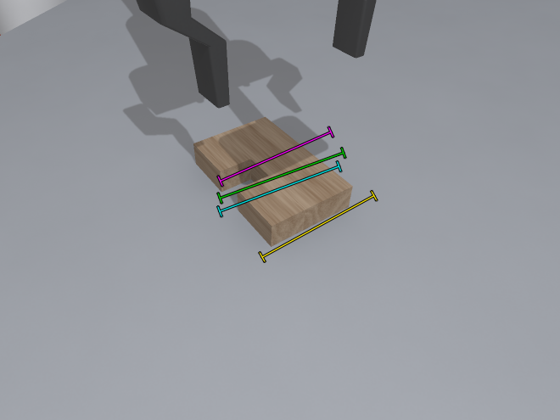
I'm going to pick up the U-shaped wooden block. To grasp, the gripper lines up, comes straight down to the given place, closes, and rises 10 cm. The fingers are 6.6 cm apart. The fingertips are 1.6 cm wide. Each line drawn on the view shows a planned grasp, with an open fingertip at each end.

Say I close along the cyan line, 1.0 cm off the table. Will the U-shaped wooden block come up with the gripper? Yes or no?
Yes
